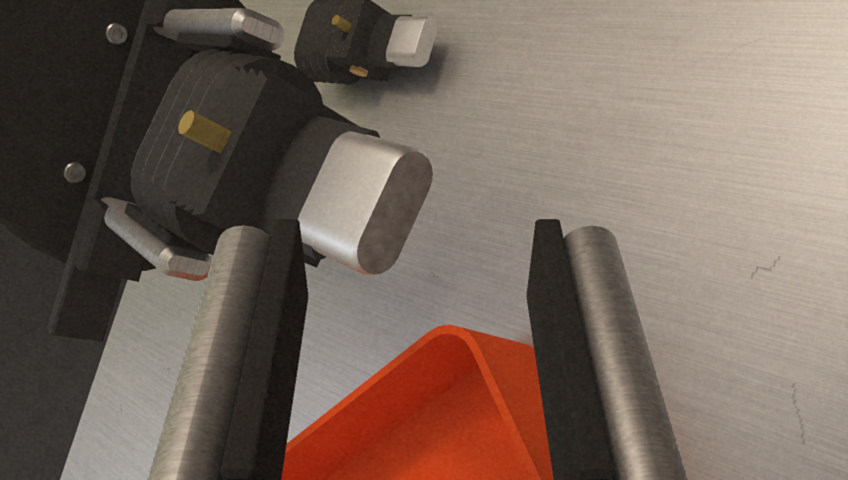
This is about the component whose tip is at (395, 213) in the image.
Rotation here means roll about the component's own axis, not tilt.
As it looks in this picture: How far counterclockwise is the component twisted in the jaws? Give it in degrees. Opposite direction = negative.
-9
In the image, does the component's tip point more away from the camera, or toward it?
toward
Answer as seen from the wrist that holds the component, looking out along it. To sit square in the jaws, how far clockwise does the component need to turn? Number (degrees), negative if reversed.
9
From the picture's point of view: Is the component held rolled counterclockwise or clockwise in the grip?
clockwise
